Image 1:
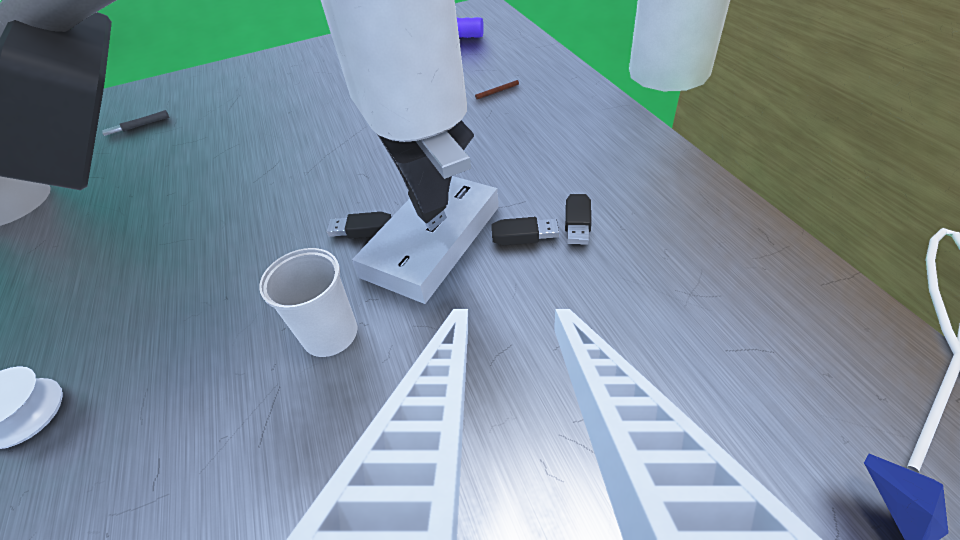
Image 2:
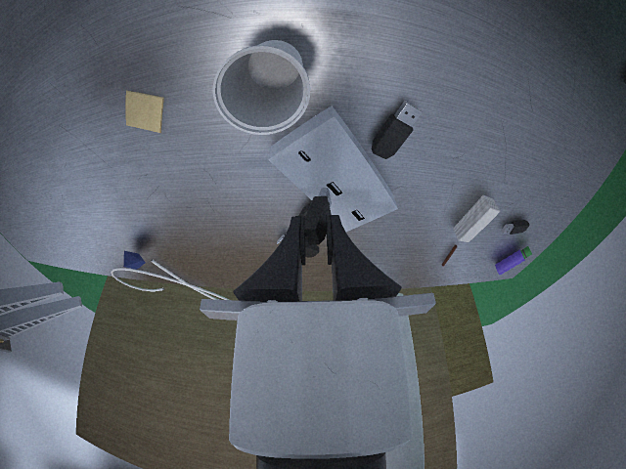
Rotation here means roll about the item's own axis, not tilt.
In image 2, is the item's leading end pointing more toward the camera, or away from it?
away

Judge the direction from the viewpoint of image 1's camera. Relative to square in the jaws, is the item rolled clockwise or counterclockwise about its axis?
counterclockwise

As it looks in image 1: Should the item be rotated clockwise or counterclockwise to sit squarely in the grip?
clockwise
